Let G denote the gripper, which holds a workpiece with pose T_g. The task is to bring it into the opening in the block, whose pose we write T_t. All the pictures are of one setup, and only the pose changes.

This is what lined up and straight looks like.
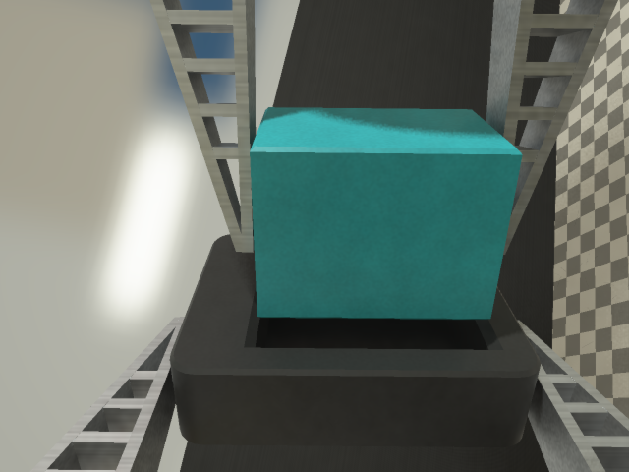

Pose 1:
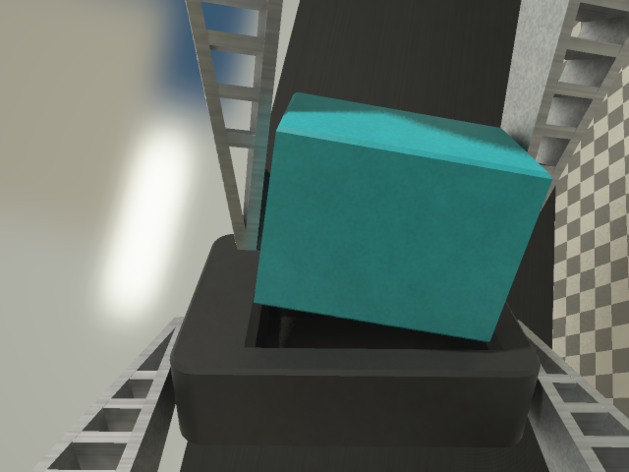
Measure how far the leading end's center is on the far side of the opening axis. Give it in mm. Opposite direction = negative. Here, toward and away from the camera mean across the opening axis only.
-2.9
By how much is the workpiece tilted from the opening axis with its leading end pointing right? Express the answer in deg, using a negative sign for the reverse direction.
-9
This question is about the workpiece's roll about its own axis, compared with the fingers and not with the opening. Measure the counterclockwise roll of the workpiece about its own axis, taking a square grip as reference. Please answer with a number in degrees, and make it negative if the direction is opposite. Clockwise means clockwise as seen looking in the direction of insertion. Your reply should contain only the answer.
-14
